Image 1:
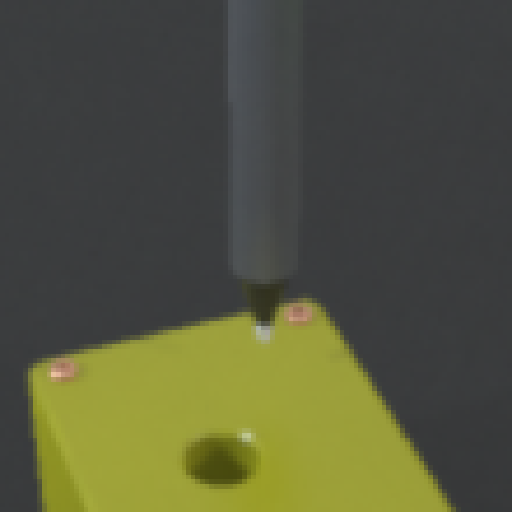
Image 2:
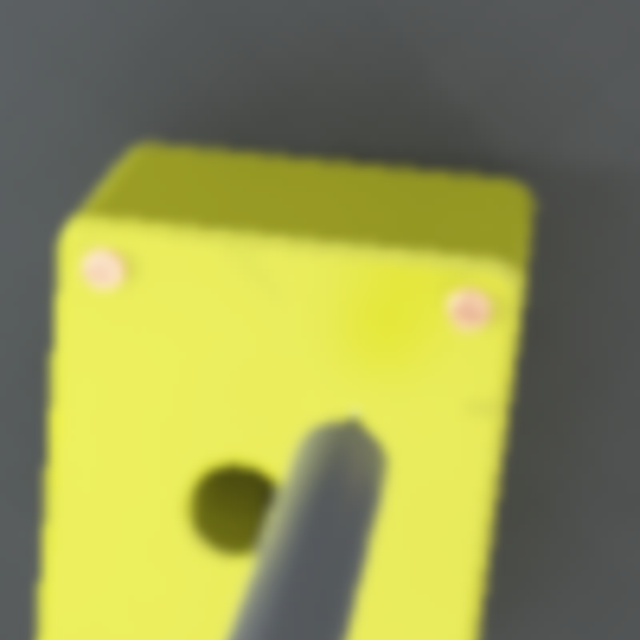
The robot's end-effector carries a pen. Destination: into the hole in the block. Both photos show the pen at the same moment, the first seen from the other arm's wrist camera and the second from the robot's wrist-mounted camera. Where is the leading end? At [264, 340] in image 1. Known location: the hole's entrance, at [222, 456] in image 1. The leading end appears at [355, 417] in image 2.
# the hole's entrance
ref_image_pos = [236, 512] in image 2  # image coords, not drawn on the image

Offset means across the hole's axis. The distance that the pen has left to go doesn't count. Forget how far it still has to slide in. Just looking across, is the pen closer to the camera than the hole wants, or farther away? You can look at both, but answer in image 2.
closer

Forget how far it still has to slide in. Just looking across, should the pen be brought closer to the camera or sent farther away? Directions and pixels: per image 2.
farther away

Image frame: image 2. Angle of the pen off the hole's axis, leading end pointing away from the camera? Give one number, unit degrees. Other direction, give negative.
0

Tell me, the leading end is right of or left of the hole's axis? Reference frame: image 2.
right

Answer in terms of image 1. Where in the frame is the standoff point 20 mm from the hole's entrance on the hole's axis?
[220, 359]

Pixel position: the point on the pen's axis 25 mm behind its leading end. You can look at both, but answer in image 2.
[331, 496]

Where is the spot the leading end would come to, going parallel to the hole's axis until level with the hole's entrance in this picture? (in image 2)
[362, 396]

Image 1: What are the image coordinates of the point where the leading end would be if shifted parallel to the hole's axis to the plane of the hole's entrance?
[263, 374]
